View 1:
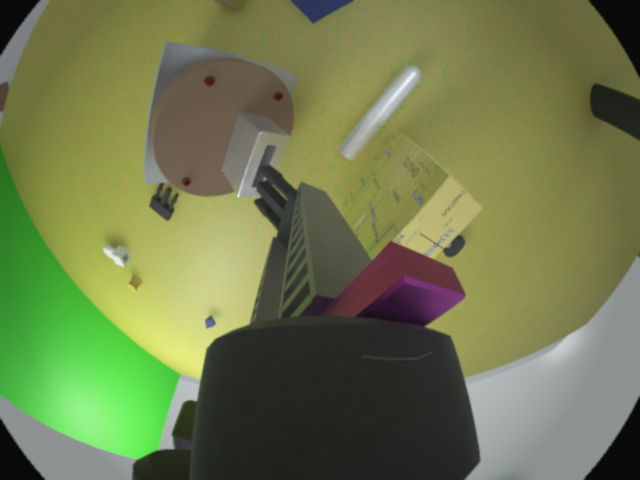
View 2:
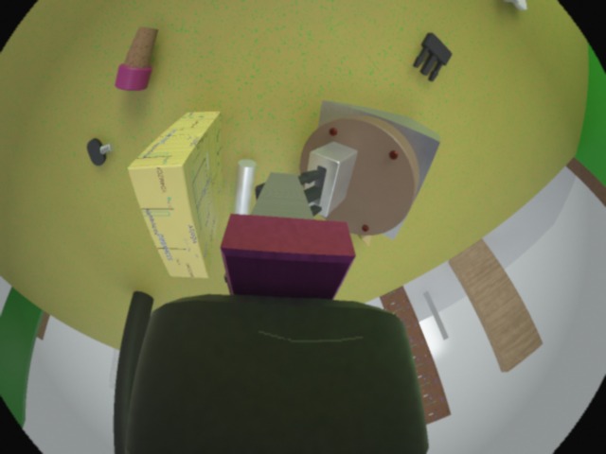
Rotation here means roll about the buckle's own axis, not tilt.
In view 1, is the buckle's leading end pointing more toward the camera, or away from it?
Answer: Away
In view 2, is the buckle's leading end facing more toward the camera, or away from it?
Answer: Away
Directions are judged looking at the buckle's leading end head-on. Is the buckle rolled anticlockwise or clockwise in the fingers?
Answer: Clockwise
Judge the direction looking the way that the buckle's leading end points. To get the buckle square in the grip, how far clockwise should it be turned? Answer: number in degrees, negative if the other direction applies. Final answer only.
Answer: +11.9
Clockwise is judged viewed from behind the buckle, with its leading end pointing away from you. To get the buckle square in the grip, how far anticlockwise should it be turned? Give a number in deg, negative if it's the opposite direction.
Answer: -11.9
